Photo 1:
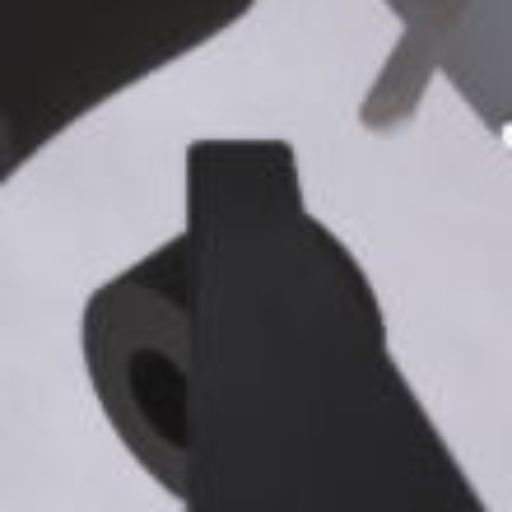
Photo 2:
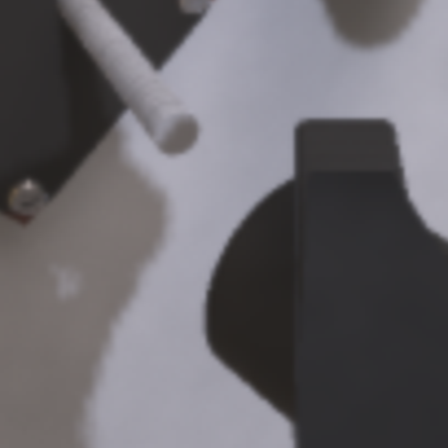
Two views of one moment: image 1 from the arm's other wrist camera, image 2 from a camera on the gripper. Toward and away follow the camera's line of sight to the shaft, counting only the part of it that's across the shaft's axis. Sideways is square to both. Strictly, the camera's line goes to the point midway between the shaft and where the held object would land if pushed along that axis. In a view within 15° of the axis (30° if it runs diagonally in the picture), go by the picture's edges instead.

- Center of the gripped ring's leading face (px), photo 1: [292, 298]
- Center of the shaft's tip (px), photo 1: [383, 117]
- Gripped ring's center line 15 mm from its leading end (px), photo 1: [191, 379]
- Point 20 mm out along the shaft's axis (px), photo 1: [334, 211]
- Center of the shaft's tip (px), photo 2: [177, 134]
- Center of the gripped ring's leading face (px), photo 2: [284, 268]
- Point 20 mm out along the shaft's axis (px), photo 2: [234, 209]
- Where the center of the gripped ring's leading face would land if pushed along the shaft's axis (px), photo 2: [176, 129]
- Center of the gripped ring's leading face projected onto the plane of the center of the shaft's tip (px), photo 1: [383, 122]
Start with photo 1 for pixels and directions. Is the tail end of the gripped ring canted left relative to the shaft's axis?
Yes
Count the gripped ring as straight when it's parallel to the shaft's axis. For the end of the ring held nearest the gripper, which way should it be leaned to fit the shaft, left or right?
right
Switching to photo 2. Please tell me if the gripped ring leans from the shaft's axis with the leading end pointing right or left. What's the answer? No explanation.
Left
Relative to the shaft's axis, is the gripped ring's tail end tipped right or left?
Right
